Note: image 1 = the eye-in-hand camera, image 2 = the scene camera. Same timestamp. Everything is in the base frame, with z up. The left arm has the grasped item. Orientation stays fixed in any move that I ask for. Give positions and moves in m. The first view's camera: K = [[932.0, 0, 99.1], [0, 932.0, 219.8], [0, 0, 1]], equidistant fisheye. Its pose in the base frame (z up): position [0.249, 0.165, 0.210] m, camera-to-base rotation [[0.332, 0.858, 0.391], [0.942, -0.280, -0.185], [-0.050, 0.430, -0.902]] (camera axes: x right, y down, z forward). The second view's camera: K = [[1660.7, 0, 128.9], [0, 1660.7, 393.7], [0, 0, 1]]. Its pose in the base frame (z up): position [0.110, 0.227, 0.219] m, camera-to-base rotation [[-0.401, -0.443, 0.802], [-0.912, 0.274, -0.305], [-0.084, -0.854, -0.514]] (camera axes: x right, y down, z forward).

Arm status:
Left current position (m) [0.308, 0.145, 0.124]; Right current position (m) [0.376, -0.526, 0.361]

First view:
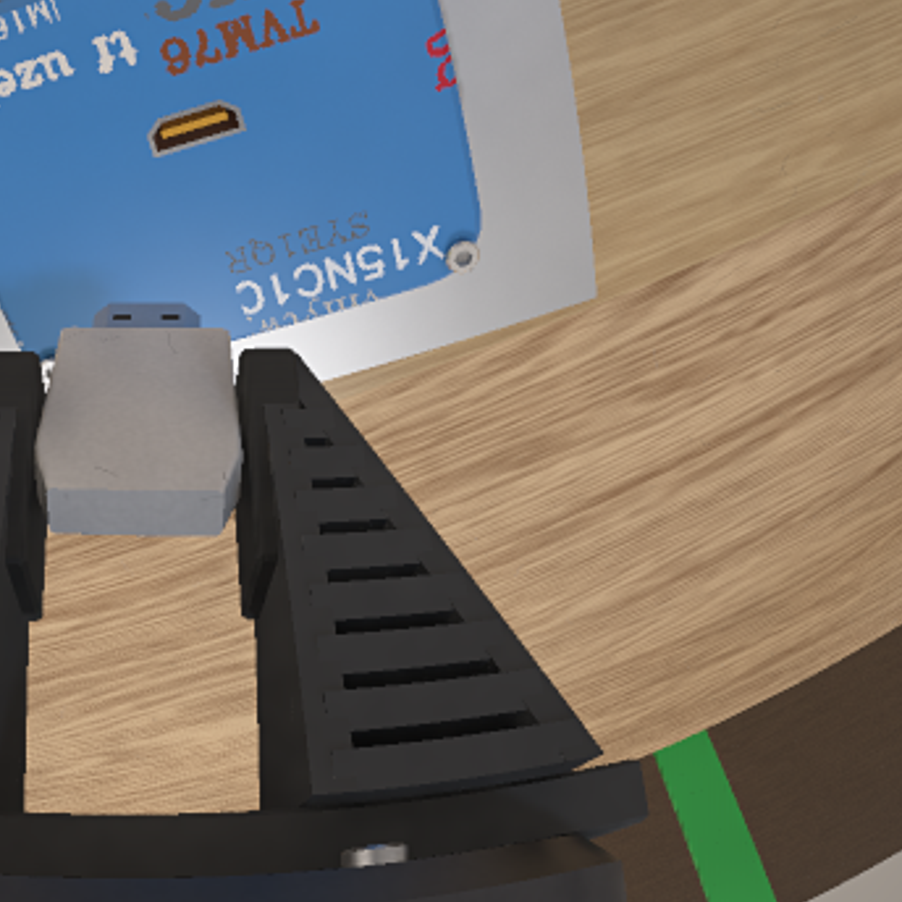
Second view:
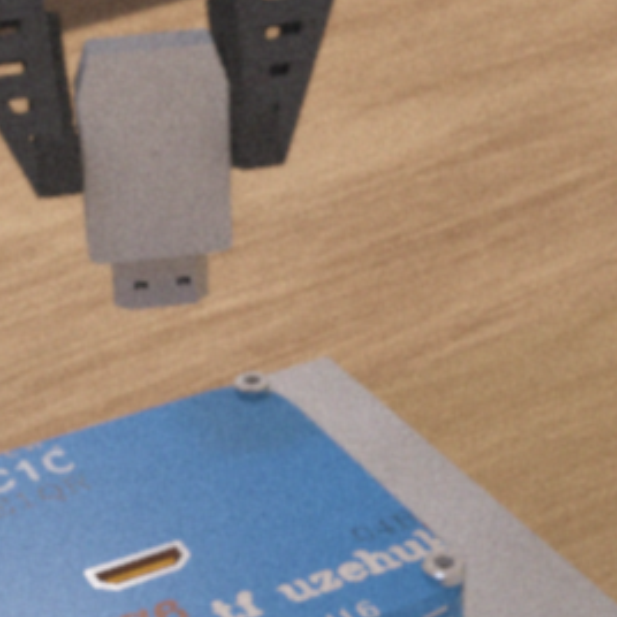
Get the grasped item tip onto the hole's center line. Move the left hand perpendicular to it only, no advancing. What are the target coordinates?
[0.298, 0.156, 0.124]
